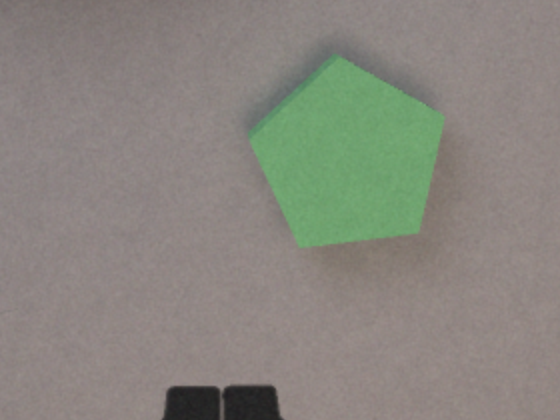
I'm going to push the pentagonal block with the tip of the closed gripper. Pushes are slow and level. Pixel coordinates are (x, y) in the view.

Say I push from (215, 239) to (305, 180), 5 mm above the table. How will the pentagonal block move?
It slides along with almost no turn.
